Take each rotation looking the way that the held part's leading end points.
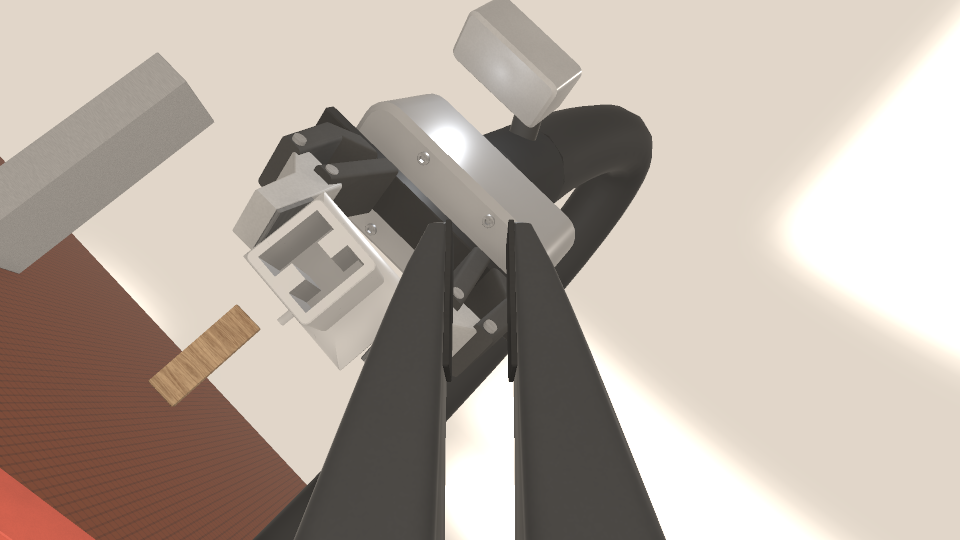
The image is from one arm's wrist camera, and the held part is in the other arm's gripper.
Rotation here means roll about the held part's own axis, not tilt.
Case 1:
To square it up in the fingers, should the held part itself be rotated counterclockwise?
No
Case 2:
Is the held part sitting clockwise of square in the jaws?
No
